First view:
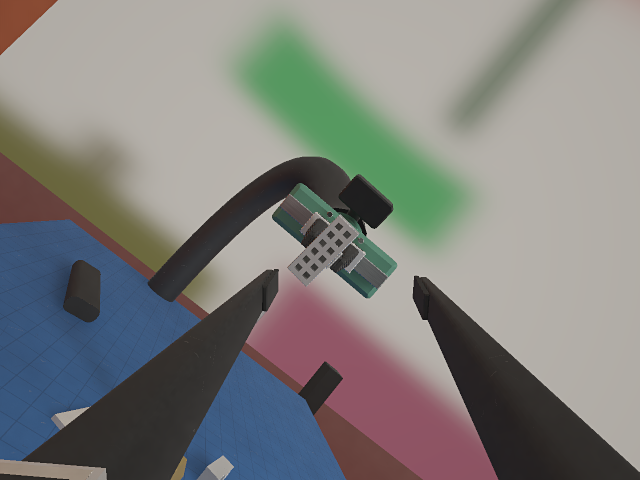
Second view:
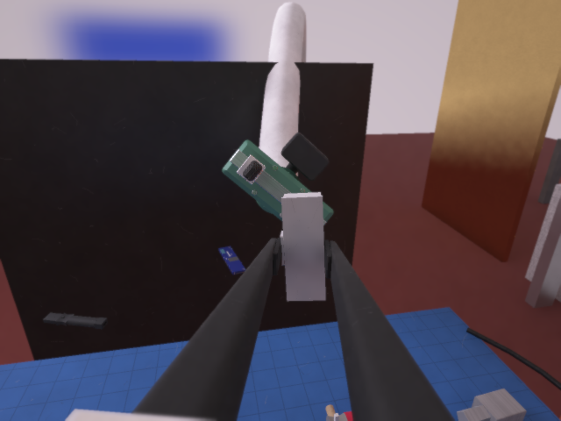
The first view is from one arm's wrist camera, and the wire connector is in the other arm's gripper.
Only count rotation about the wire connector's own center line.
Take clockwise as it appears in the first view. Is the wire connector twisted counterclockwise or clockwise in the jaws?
clockwise

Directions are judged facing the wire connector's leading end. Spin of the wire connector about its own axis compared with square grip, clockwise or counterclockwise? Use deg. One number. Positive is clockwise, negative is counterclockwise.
5

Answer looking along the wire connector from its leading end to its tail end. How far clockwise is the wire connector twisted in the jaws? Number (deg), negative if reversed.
5
